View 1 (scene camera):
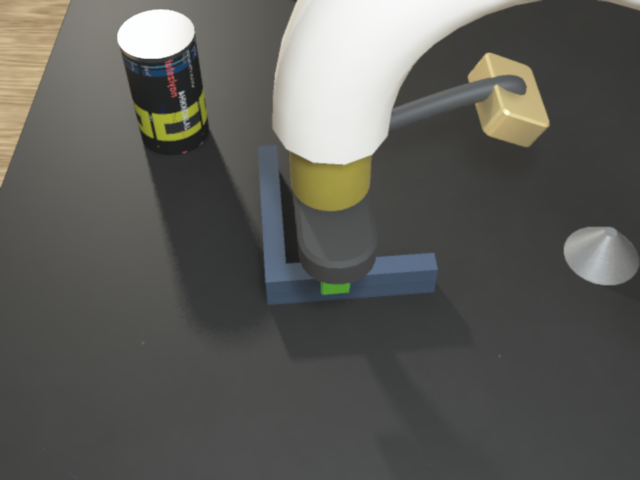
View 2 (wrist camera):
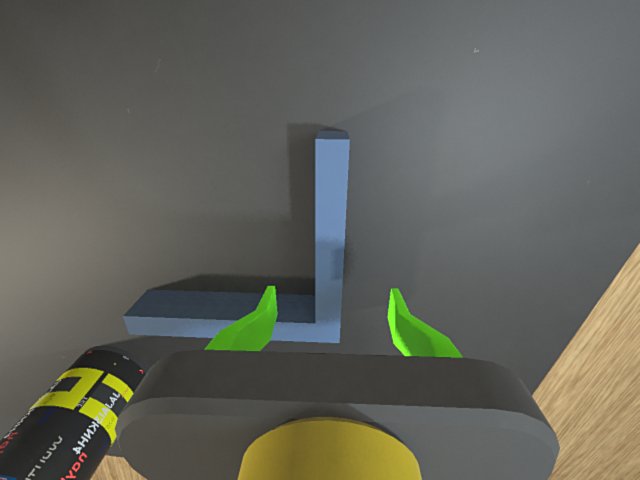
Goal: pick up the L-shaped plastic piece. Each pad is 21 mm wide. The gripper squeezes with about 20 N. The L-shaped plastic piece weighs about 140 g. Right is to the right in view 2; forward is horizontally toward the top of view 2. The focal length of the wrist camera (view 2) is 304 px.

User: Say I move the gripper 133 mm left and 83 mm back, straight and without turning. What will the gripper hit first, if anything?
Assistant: The can

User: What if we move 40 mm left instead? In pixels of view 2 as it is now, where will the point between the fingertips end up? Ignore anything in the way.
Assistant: [262, 300]

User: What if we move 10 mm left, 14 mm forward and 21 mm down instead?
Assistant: [317, 262]

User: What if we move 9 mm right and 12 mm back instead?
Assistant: [347, 318]

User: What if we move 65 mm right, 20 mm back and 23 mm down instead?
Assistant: [430, 307]

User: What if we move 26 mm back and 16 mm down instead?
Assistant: [331, 318]

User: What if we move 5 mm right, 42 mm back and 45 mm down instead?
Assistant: [338, 308]
